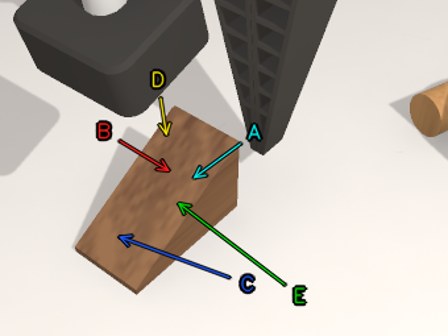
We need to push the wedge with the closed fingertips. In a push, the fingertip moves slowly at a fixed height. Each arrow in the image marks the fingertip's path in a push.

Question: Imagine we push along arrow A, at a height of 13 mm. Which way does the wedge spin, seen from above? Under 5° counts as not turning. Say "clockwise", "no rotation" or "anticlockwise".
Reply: no rotation
